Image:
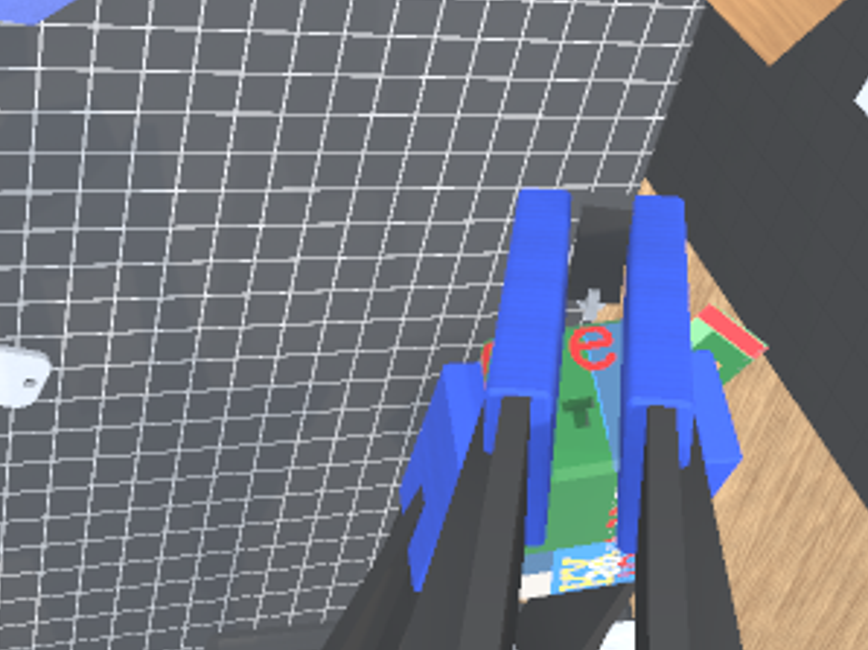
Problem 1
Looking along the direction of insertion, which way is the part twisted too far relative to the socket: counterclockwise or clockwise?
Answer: clockwise
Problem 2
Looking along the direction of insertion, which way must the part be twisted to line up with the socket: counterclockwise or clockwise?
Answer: counterclockwise
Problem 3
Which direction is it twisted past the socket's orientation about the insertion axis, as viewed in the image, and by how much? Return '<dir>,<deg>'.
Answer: clockwise,16
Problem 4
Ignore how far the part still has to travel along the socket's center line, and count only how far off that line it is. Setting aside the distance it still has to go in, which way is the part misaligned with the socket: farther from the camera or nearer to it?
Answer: Farther
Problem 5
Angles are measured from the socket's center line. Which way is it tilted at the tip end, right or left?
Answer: left
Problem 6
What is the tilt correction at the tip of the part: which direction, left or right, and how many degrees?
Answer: Right, 2°
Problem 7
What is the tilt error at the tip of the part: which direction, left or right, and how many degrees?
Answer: Left, 2°
